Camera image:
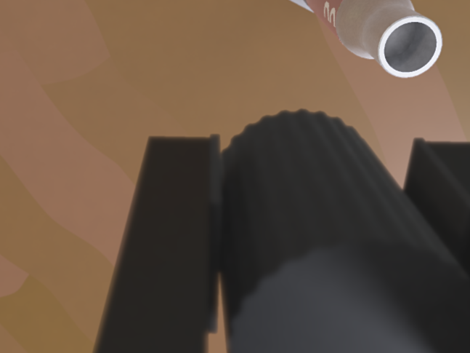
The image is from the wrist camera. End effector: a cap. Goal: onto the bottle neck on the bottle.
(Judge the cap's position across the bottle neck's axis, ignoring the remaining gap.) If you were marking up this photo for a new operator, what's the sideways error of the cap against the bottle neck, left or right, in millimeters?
Left, 40.8 mm
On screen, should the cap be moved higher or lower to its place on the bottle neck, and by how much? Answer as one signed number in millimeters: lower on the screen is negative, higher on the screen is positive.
+1.2 mm
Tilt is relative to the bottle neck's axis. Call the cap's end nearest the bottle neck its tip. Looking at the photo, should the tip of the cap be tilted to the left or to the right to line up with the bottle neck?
To the right.
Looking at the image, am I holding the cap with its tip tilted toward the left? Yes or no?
Yes
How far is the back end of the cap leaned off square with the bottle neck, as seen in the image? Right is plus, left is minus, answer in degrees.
3°
